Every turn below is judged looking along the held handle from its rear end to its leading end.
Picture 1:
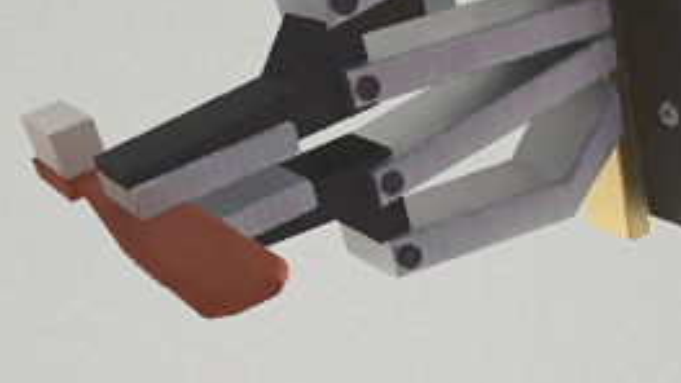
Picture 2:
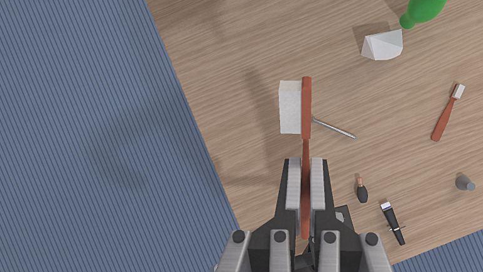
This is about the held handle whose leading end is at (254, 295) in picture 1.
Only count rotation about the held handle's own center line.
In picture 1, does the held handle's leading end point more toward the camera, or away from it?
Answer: Toward
